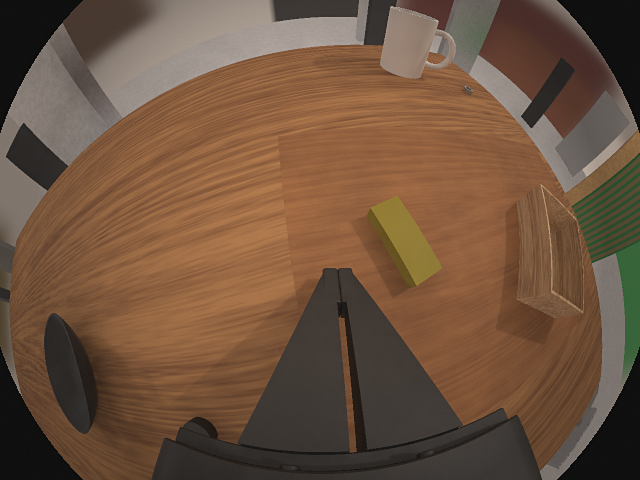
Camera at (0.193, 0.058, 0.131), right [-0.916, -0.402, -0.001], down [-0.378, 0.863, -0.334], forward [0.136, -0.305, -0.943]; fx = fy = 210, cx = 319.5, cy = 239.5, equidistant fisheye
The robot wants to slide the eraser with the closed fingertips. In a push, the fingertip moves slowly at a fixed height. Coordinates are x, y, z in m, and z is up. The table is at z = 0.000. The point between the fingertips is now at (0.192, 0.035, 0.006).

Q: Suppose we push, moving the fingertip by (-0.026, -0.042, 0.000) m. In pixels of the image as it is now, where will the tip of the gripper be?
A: (395, 233)

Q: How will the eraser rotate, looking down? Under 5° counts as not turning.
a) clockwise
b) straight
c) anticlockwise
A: a

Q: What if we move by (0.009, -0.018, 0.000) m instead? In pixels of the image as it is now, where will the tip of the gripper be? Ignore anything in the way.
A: (335, 244)
